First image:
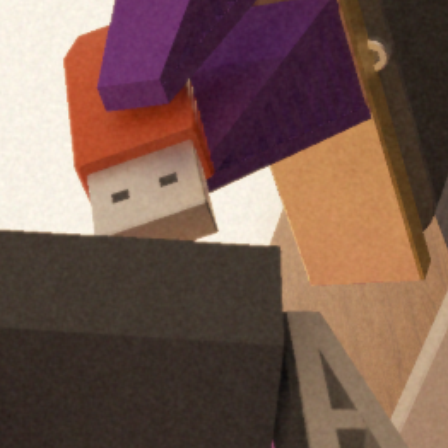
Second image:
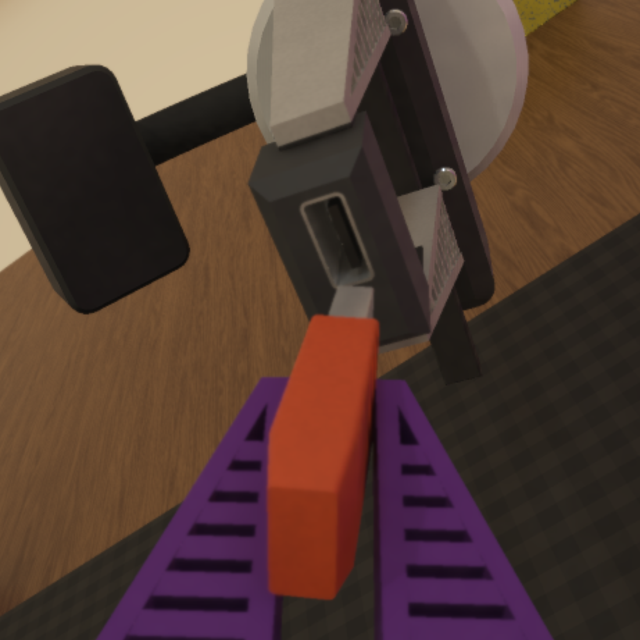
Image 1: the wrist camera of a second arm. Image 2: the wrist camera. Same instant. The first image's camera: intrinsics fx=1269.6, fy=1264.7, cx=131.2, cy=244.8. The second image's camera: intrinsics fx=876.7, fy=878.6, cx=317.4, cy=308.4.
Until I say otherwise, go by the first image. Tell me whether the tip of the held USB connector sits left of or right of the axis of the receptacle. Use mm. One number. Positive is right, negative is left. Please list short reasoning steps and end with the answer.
Tip at (157,236), receptacle at (71,294)
Gap along the axis ≈ 10.5 mm
Pushed straight in, it lands at (150,300)
Its miss has a component of 79.2 px right
Scale that way ≈ 10.58 px/mm
Offset = 79.2 / 10.58 = 7.5 mm
So: 7.5

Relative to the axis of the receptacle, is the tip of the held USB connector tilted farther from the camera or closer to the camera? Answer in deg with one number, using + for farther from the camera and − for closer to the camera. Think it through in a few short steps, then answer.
Tip at (157,236)
20 mm back along its center line: (138,134)
If it were straight, that would be at (167,134)
The difference has a component of 3.0 px farther from the camera
At about 7.52 px/mm, that's 3.0 / 7.52 = 0.4 mm
Its tail end leans asin(0.4 / 20) = 1° that way, so its tip points closer to the camera
So: -1

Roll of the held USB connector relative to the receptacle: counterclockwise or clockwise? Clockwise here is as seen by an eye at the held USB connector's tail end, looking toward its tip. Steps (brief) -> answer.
Across its tip, its midline runs from (101,255) to (213,217)
Matched to the receptacle, that would run from (97,238) to (216,234)
So it's rolled about 21° clockwise
So: clockwise

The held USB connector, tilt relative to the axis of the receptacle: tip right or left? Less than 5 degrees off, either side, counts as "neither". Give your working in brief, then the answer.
Tip at (157,236)
20 mm back along its center line: (138,134)
If it were straight, that would be at (167,134)
The difference has a component of 28.9 px left
At about 8.79 px/mm, that's 28.9 / 8.79 = 3.3 mm
Its tail end leans asin(3.3 / 20) = 9° that way, so its tip points right
So: right
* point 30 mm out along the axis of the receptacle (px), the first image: (101,131)
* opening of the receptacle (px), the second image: (337,242)
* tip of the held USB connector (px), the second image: (354,330)
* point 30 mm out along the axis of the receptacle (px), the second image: (319,374)
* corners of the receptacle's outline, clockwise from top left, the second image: (302,206), (339,194), (371,276), (336,287)
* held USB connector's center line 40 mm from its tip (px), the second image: (307,520)
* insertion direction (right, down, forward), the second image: [0.08, -0.52, 0.85]
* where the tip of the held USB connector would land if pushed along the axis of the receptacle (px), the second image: (358,288)

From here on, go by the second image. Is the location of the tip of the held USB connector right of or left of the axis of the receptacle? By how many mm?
right, 3.4 mm

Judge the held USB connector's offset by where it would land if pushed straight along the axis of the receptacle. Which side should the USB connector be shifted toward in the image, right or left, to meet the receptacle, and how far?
Left, 3.4 mm

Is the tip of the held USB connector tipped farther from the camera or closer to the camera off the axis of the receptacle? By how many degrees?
farther, 9 degrees

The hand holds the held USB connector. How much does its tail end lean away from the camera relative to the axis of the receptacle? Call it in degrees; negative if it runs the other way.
-9
